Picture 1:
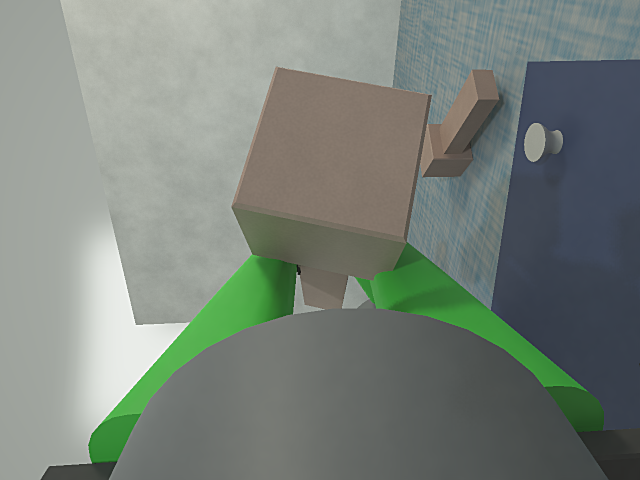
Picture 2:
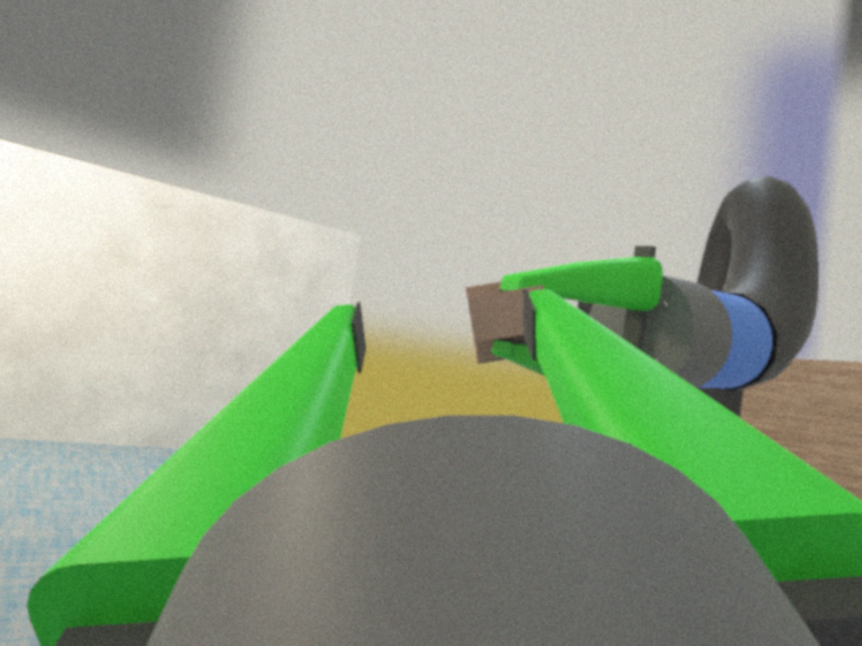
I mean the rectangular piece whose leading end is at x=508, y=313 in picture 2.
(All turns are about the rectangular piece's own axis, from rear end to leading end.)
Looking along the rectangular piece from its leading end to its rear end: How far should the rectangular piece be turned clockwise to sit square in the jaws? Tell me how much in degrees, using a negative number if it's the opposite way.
16
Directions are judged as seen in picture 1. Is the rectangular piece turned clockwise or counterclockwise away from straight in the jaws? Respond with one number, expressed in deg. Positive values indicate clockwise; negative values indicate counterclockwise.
16
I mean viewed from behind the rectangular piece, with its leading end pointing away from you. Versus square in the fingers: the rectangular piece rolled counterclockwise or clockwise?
Clockwise
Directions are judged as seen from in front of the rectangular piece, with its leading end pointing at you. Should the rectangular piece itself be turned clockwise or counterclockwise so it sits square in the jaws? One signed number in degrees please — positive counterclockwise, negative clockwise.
-16
